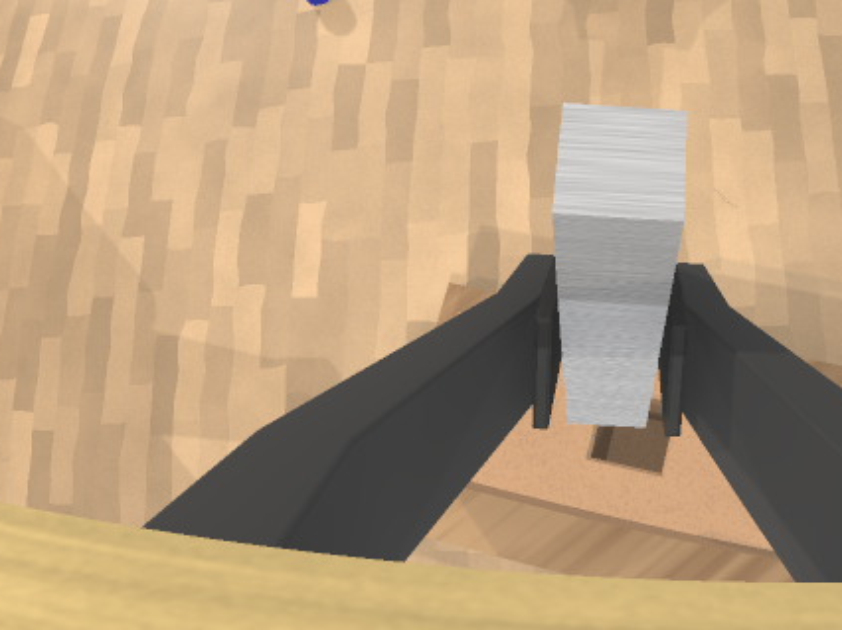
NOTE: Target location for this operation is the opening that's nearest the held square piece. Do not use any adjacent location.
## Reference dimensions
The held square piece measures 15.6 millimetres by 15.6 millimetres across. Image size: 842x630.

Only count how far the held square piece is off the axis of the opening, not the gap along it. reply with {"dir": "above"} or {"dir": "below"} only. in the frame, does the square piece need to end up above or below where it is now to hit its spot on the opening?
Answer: {"dir": "below"}
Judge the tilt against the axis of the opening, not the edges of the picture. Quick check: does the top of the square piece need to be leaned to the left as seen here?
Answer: Yes.
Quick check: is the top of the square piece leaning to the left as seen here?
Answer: No.
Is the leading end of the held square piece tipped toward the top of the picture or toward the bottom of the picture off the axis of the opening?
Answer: down
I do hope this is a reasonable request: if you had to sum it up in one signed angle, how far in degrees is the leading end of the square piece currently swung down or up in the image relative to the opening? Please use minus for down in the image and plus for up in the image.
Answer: -6°
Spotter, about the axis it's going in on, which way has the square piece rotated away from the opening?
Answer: Counterclockwise
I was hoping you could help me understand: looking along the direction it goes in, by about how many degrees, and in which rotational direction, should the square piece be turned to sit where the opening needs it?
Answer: 11° clockwise
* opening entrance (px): x=633, y=429
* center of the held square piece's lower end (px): x=608, y=388
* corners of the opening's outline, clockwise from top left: x=607, y=387, x=677, y=402, x=661, y=472, x=590, y=456
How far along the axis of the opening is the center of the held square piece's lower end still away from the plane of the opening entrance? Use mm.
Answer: Unclear when looking along the axis: about 23 to 49 mm. A side view would help.
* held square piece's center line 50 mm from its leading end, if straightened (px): x=579, y=320
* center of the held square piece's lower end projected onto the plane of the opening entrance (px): x=625, y=426
